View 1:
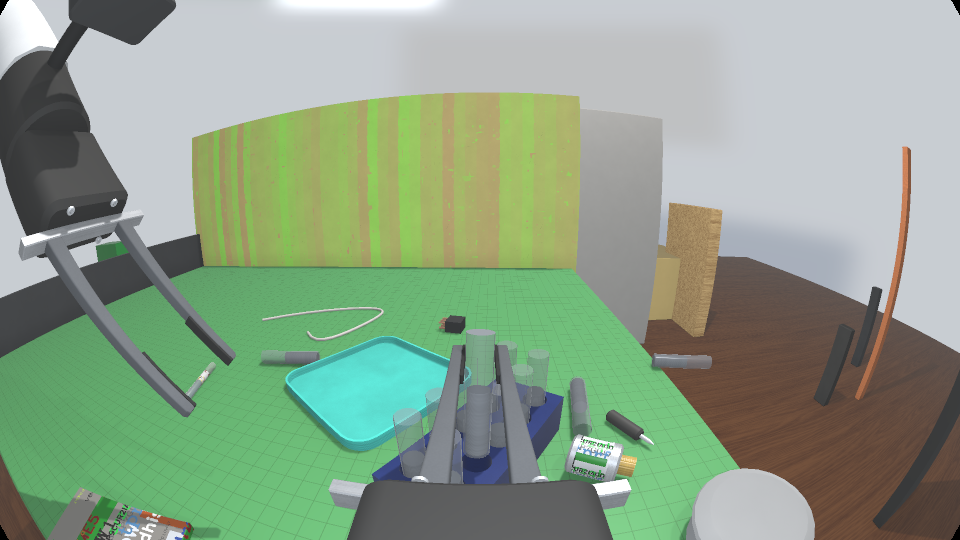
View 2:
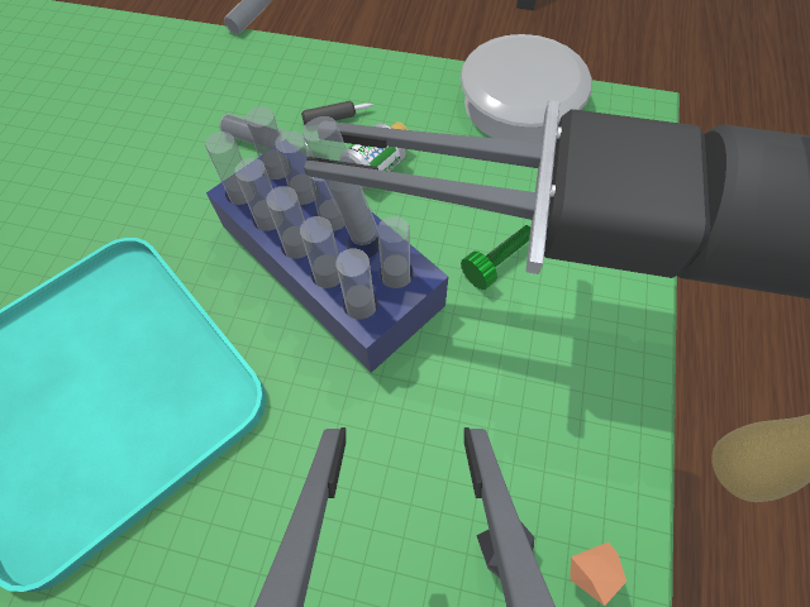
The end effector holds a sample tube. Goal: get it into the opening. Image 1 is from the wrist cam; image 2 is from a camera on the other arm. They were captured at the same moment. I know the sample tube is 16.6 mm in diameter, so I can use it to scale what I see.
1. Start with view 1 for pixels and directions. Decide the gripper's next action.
Swing the sample tube's upper end 2° left and 12° to the near side, pivoting on its tip. Shift the sample tube 1.8 mm to the far side. Then push it straight in.
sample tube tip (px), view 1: (476, 452)
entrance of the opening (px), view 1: (476, 461)
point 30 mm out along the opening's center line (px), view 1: (476, 428)
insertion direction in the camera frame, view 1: [0.00, 0.97, 0.24]
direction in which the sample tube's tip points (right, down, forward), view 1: [-0.04, 1.00, 0.04]
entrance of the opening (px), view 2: (363, 244)
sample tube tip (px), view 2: (365, 234)
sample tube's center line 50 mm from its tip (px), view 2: (338, 173)
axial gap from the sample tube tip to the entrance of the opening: 10.7 mm
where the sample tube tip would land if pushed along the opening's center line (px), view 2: (366, 245)
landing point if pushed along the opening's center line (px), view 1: (476, 463)

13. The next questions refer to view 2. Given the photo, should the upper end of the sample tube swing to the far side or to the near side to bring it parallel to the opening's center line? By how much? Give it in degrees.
near side, 6°

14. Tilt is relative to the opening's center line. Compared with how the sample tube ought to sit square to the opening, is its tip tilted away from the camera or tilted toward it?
Toward it
